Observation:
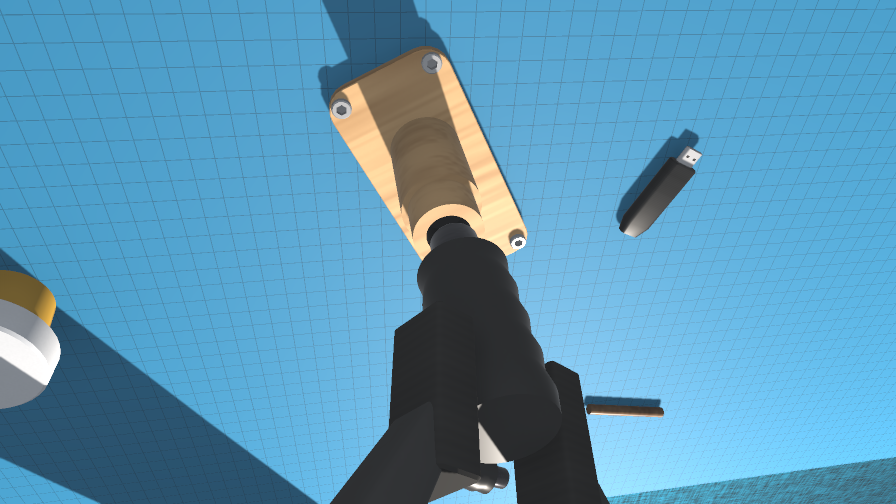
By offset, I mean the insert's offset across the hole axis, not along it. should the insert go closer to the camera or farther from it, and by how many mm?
farther from the camera, 16 mm
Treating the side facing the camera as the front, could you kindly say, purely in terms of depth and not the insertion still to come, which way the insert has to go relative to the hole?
Toward the back
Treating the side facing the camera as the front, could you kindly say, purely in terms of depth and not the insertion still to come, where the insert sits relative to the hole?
In front of it
